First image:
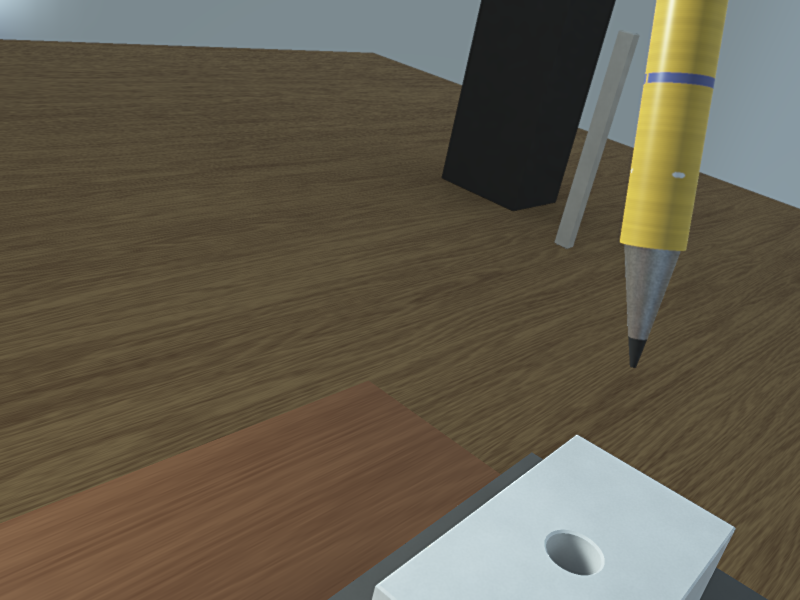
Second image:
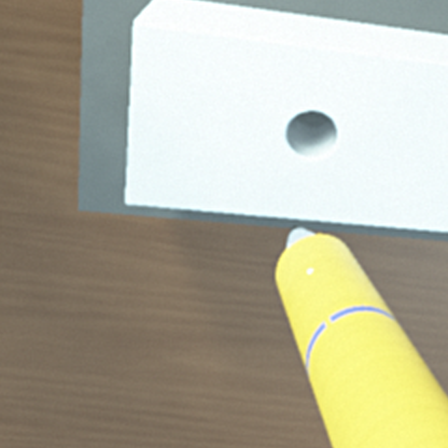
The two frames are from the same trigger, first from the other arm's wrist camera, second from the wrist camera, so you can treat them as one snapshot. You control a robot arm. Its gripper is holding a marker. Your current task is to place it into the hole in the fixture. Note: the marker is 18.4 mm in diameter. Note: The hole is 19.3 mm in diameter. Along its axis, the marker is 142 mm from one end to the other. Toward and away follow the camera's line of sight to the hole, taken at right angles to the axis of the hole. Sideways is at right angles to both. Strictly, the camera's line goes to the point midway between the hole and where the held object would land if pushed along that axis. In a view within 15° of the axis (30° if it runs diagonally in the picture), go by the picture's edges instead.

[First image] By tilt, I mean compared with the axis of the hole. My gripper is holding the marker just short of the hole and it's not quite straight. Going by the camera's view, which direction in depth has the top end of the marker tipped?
Away from the camera

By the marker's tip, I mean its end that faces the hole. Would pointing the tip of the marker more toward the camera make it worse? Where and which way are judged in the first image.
Yes

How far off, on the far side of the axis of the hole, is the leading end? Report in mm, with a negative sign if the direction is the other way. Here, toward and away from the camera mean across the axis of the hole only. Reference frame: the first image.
-3.0

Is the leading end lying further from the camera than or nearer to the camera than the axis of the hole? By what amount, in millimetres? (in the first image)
3.0 mm nearer

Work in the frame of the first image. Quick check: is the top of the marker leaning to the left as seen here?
Yes.
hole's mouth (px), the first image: (574, 551)
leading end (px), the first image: (633, 366)
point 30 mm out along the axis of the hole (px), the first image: (601, 483)
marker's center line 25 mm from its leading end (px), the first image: (646, 284)
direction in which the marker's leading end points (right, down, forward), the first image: [-0.10, 0.98, 0.19]
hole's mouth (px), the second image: (311, 135)
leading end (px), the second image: (294, 228)
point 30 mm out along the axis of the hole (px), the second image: (310, 170)
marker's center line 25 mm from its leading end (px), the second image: (308, 257)
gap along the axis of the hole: 74.7 mm
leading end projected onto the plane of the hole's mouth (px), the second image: (302, 127)
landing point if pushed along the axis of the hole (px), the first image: (562, 552)
